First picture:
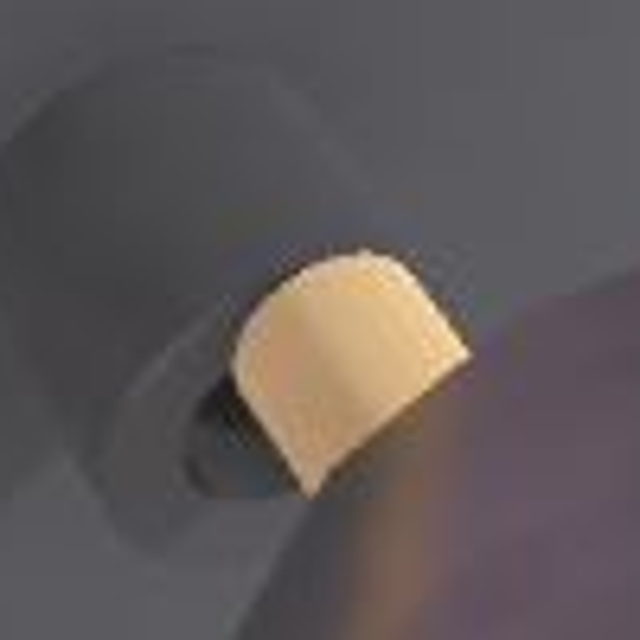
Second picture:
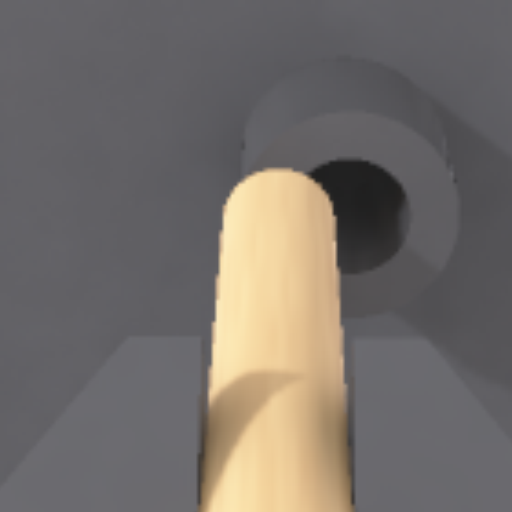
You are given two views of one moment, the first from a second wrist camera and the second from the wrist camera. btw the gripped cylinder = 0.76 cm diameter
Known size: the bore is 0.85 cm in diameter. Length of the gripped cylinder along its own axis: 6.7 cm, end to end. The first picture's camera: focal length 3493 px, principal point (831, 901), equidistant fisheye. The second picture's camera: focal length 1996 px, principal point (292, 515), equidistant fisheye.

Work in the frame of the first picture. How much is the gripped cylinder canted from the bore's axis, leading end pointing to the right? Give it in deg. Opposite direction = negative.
0.0
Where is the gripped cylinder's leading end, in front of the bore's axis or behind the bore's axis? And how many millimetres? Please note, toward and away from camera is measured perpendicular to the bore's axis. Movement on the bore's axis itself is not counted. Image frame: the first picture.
In front, 4 mm
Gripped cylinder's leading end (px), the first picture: (317, 322)
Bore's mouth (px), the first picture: (284, 418)
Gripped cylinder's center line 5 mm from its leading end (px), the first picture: (379, 409)
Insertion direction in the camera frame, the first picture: [-0.52, -0.72, 0.45]
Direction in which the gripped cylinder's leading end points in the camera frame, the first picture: [-0.52, -0.72, 0.45]
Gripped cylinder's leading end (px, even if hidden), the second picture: (278, 217)
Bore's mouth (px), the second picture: (349, 217)
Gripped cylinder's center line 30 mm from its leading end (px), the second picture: (277, 407)
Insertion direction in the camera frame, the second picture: [0.00, -0.48, 0.88]
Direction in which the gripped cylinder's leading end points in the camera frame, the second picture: [0.00, -0.48, 0.88]
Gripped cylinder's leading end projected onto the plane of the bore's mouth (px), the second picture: (278, 216)
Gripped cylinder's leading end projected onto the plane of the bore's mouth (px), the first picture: (316, 319)
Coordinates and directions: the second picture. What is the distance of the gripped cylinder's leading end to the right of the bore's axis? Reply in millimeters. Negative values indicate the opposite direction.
-5
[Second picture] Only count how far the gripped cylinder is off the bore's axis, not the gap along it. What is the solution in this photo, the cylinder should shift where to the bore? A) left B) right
B
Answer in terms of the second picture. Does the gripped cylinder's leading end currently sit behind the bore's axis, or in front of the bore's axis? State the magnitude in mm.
0 mm
